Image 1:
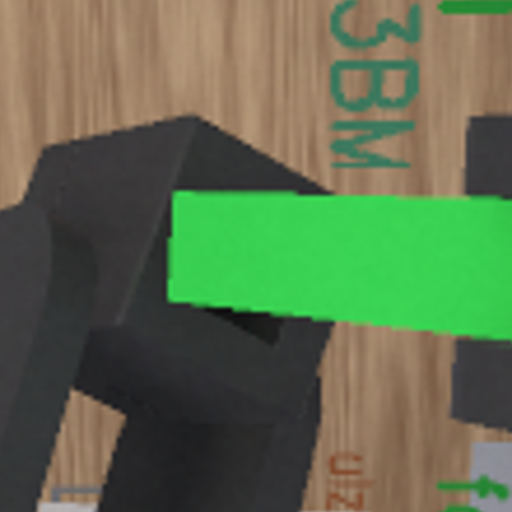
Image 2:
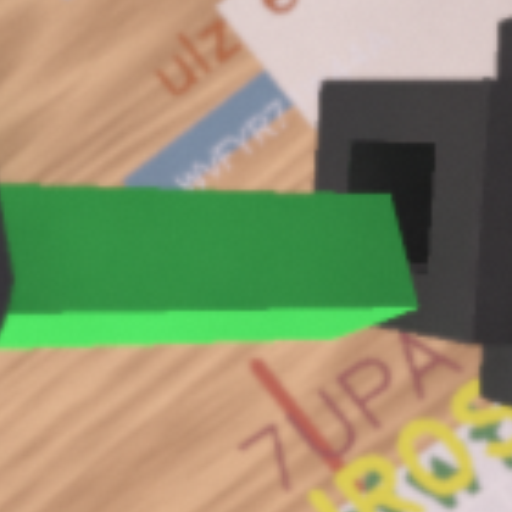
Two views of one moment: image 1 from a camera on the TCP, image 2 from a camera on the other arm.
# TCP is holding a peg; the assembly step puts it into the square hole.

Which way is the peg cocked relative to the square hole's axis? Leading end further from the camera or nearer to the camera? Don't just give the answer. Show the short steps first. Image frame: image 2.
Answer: If it were straight, the peg would be seen about 51° from end-on
It's seen about 44° from end-on
Its rear end leans 51 - 44 = 7° nearer to the camera, so its leading end points further from the camera
=> further
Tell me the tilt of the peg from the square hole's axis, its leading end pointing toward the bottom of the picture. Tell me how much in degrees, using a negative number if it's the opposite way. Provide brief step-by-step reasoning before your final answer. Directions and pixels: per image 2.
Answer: Leading end at (368, 268)
20 mm back along its center line: (148, 268)
If it were straight, that would be at (128, 264)
The difference has a component of 2.4 px toward the bottom of the picture
At about 15.14 px/mm, that's 2.4 / 15.14 = 0.2 mm
Its rear end leans asin(0.2 / 20) = 1° that way, so its leading end points toward the top of the picture
=> -1
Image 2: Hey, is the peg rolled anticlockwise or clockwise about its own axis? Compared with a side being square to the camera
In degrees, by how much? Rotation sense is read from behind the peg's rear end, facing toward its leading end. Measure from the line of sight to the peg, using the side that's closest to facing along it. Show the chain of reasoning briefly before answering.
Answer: Across its leading end, its midline runs from (356, 221) to (379, 315)
Square to the camera, that would run from (367, 218) to (368, 317)
So it's rolled about 17° anticlockwise
=> 17° anticlockwise
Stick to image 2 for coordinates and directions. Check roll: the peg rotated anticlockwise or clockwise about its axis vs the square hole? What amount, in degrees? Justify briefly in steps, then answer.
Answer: Across its leading end, its midline runs from (356, 221) to (379, 315)
Matched to the square hole, that would run from (371, 218) to (365, 317)
So it's rolled about 23° anticlockwise
=> 23° anticlockwise
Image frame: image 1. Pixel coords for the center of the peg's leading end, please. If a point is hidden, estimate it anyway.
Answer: (214, 248)
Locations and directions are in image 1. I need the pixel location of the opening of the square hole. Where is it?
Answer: (249, 268)
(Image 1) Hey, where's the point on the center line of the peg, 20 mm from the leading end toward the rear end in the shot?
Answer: (372, 259)
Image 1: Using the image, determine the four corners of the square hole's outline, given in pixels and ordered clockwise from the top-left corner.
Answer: (223, 190), (313, 241), (276, 346), (184, 297)
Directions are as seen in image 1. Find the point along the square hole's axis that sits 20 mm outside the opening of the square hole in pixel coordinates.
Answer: (420, 251)
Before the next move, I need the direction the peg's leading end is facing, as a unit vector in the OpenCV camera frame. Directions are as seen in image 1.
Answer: [-0.31, -0.03, 0.95]
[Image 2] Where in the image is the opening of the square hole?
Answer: (387, 204)
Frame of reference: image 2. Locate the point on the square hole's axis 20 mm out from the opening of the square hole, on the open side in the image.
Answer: (151, 196)
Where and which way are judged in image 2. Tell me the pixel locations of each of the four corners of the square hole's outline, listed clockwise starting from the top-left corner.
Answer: (350, 139), (434, 143), (426, 272), (343, 261)
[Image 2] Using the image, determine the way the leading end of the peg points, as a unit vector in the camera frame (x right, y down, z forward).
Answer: [0.85, 0.01, 0.52]
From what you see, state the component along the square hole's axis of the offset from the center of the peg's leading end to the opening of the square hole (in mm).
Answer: 1.8
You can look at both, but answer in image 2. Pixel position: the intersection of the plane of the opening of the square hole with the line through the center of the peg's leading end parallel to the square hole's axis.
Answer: (388, 268)
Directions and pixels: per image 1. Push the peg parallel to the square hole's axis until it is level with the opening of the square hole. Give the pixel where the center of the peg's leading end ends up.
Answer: (200, 250)
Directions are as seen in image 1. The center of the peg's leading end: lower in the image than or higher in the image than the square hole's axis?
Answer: higher
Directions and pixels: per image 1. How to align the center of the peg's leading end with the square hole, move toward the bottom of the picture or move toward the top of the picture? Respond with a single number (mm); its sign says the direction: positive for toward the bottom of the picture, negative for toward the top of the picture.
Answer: 1.8
